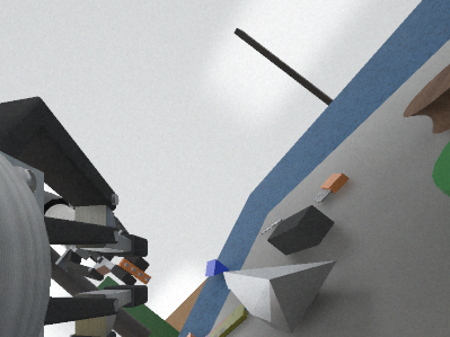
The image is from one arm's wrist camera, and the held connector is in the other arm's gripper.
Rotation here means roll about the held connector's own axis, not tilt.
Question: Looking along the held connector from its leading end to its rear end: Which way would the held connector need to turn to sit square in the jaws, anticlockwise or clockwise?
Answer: clockwise
